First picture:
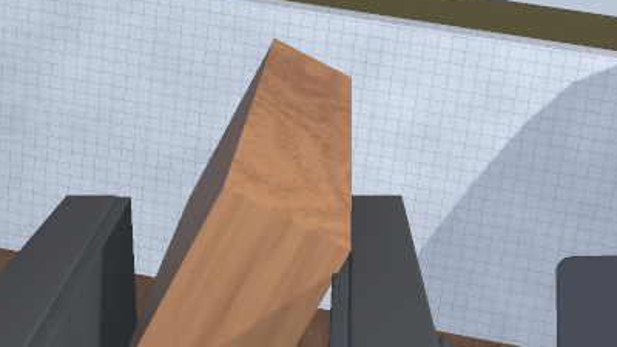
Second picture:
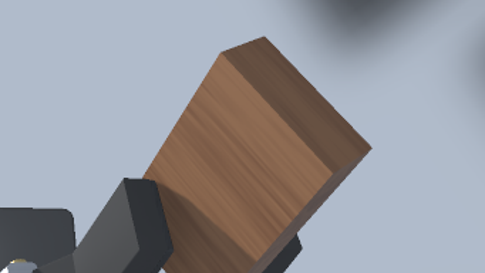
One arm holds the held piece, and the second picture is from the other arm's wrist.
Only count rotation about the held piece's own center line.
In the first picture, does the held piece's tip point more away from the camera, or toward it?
Away

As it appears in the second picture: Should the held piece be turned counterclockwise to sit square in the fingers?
No
